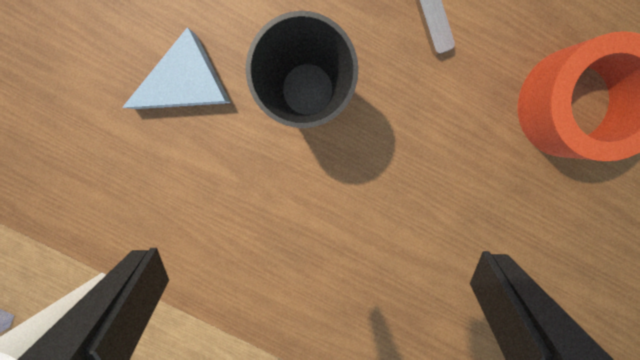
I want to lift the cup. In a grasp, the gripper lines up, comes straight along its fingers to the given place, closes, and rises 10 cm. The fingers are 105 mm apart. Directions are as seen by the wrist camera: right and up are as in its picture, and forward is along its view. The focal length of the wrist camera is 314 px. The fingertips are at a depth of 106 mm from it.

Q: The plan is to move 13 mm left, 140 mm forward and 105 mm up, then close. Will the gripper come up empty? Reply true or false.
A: false
